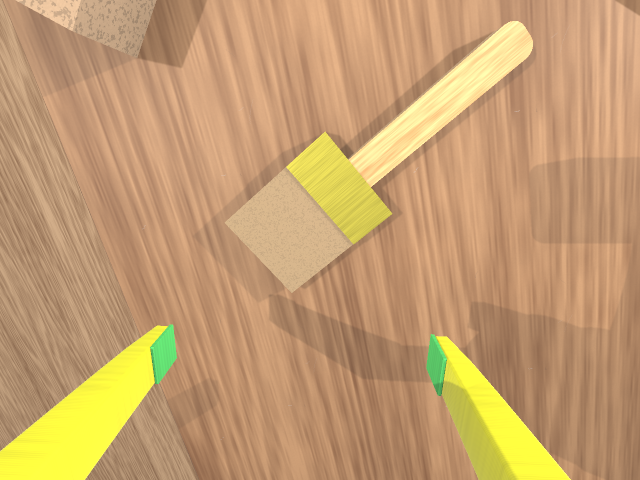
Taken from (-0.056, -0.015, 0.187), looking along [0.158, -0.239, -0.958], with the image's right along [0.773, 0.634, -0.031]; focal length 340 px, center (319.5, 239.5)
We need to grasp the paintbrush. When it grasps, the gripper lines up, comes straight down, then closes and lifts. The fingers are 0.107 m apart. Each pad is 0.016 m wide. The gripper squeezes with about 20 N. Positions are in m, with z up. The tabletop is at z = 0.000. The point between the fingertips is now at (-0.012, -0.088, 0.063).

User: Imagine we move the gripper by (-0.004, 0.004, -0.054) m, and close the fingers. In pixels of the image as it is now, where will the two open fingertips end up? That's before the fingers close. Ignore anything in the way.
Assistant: (214, 279) and (401, 286)

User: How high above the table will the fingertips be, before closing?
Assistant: 0.009 m

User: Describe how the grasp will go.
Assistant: It slips out as the fingers close.
